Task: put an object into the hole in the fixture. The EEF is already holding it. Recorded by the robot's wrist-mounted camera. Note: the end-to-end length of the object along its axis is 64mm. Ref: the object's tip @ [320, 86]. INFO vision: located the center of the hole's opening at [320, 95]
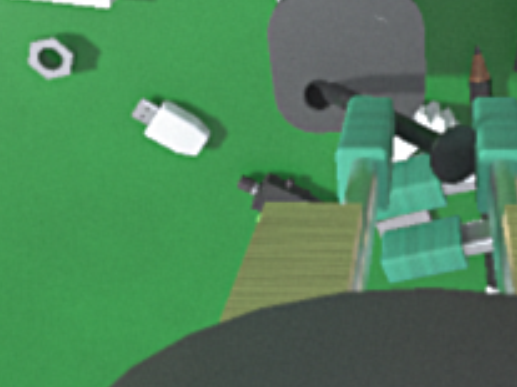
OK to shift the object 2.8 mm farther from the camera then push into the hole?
Not yet. Tilt the object's back end 25.4° left and 5.5° farther from the camera, pivoting on its leading end. Then make that move, and slide it straight in.

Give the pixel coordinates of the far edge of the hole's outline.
[318, 110]

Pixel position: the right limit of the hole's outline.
[335, 97]

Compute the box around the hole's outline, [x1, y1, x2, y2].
[304, 80, 335, 110]

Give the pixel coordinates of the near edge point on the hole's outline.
[321, 81]

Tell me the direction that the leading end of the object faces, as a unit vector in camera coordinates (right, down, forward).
[-0.51, -0.28, 0.81]

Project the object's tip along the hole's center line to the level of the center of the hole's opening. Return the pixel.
[320, 85]

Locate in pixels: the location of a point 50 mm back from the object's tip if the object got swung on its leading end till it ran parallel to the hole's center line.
[313, 154]
